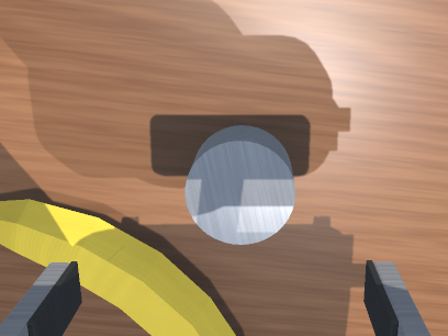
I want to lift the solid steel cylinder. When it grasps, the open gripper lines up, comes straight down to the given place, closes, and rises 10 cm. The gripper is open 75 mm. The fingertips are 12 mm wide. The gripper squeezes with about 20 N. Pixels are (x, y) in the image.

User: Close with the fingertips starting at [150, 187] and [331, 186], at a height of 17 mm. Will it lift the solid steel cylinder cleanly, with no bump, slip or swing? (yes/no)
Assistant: yes
